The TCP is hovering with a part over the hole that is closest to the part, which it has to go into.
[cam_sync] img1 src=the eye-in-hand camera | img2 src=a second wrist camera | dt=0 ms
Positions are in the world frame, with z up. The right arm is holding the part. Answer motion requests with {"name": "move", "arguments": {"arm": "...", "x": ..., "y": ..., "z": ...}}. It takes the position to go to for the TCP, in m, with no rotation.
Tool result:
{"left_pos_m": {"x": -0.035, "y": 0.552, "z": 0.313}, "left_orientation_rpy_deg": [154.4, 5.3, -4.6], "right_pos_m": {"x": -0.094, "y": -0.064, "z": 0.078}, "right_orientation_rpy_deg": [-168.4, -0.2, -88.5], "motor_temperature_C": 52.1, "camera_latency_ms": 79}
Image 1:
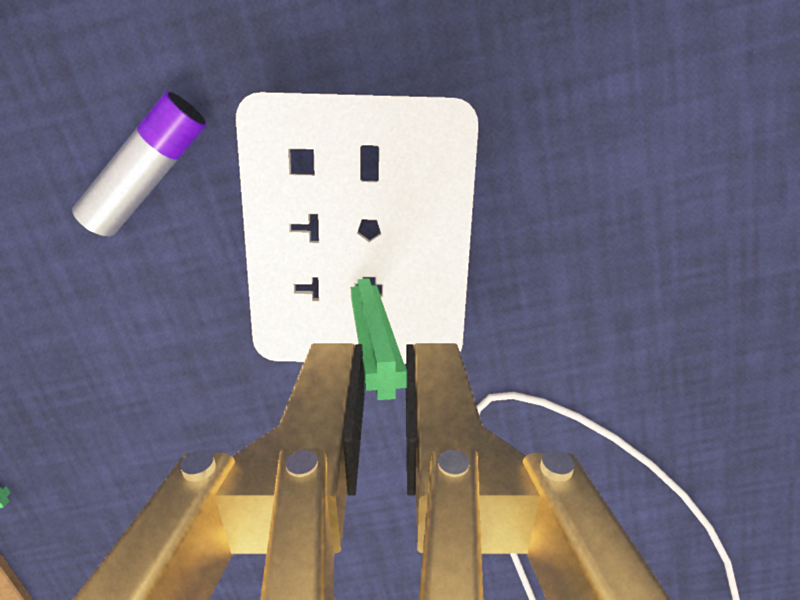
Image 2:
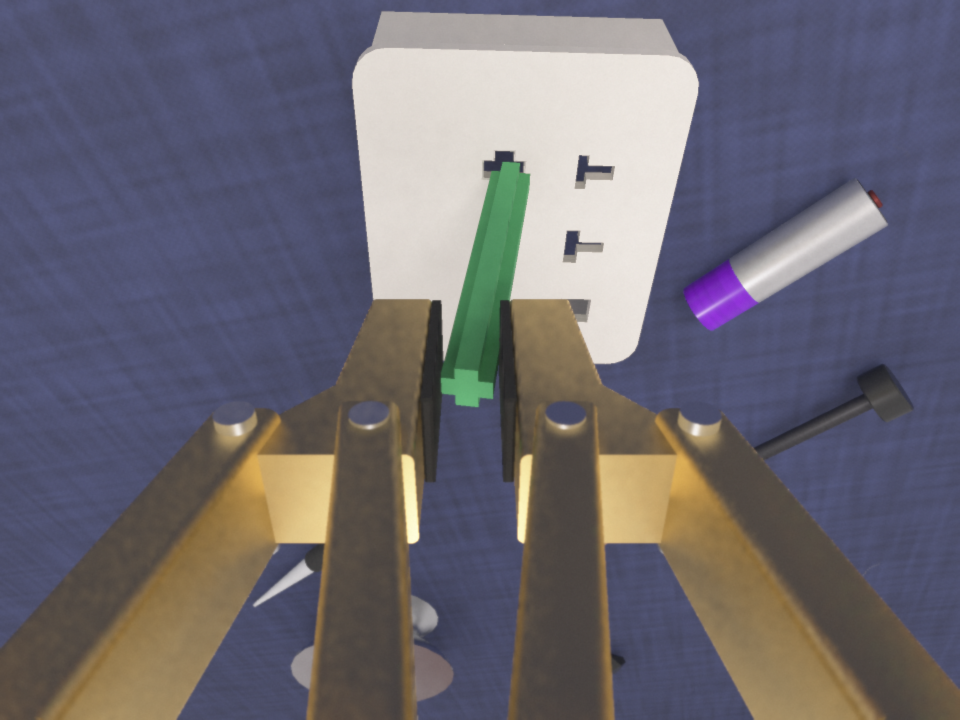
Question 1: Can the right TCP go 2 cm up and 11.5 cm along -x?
{"name": "move", "arguments": {"arm": "right", "x": -0.209, "y": -0.064, "z": 0.098}}
